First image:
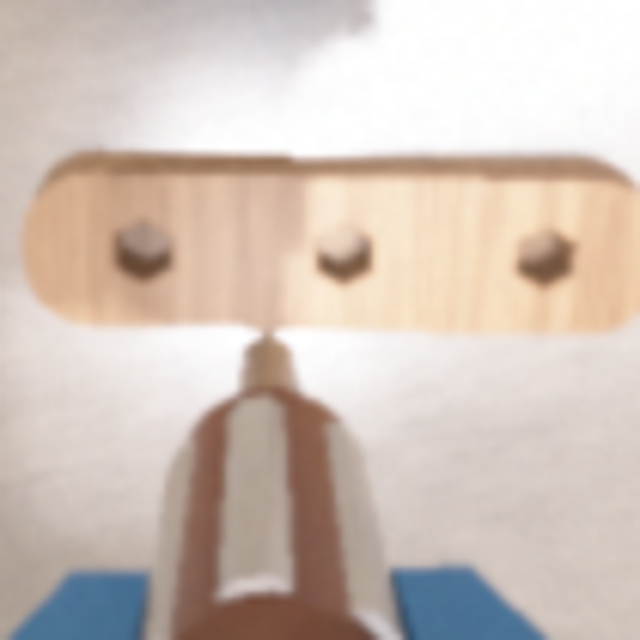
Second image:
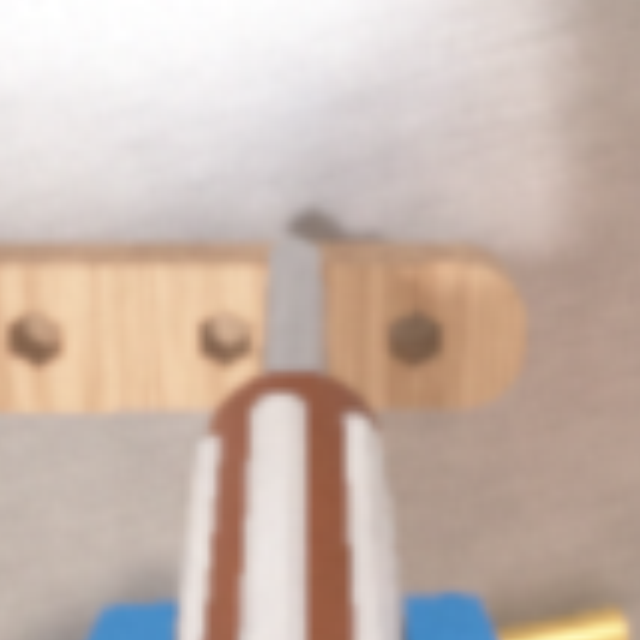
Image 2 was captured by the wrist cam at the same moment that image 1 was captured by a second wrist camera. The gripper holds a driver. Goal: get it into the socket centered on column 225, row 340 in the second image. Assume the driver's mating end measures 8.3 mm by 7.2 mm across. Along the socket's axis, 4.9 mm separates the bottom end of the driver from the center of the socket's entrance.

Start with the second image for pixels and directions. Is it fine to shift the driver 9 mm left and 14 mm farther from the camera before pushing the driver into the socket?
Not yet. Tilt the driver's back end 8 degrees closer to the camera, pivoting on its tip. Then make that move, and slide it straight in.
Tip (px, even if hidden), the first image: (268, 358)
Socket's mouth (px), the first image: (344, 255)
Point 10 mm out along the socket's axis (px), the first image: (347, 281)
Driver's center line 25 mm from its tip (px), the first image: (268, 411)
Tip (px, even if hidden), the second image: (295, 260)
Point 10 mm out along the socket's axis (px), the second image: (222, 364)
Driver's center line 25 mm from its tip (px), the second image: (294, 347)
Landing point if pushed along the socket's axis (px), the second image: (295, 250)
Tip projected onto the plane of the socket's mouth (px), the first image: (268, 344)
